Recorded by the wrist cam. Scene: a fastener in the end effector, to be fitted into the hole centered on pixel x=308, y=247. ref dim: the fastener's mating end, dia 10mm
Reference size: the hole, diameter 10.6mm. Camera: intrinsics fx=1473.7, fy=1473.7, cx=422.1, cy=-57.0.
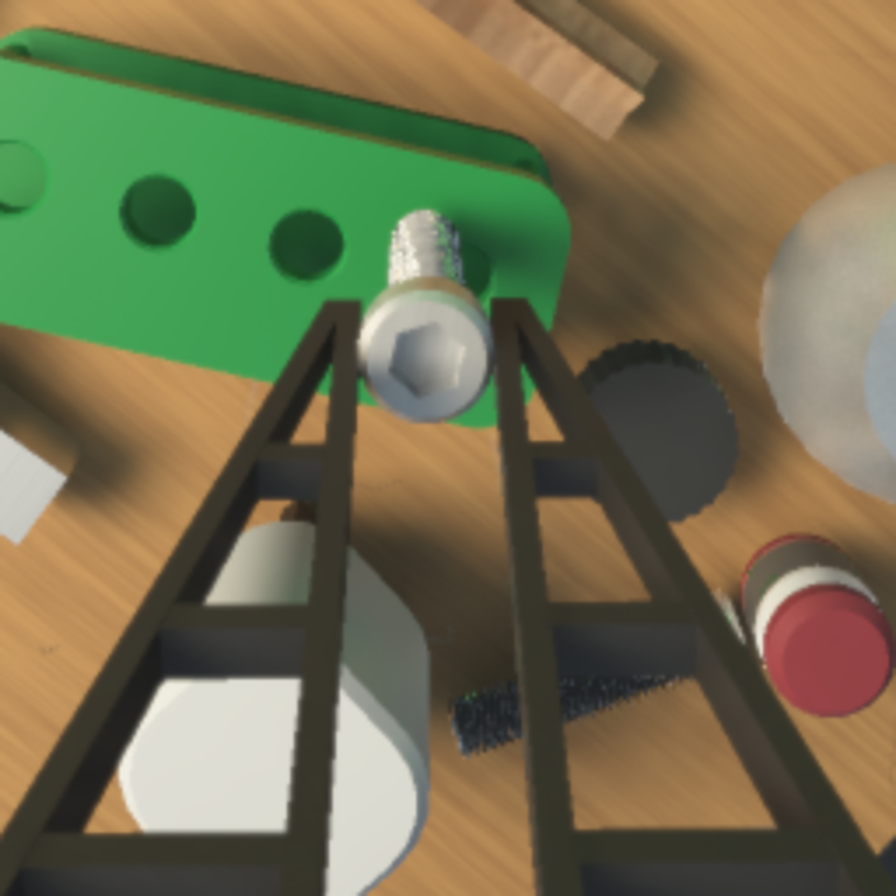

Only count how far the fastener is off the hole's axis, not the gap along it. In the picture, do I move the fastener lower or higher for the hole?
Move it lower in the picture.
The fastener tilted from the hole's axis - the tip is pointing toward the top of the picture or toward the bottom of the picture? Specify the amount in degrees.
0.0°
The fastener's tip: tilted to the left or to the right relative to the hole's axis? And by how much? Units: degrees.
0.1° left
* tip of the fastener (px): [425, 241]
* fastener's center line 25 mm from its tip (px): [425, 291]
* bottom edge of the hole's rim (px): [308, 282]
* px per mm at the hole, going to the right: 6.8
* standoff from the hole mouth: 1.3 mm
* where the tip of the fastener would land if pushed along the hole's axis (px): [425, 239]
